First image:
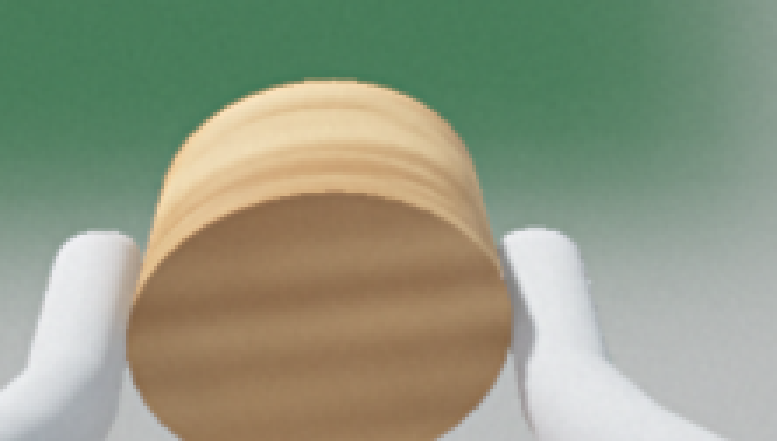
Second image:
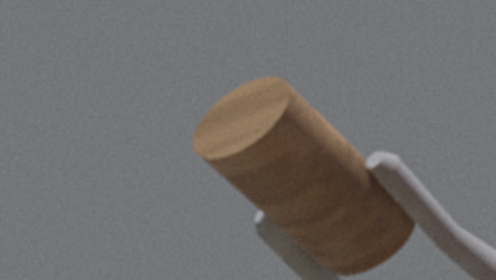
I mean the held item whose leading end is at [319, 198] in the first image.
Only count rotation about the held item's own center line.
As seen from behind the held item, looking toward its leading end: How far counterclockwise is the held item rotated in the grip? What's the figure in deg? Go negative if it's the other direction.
7

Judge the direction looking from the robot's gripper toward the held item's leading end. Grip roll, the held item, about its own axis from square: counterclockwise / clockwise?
counterclockwise

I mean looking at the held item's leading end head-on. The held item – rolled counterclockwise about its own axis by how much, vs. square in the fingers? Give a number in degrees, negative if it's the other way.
-7
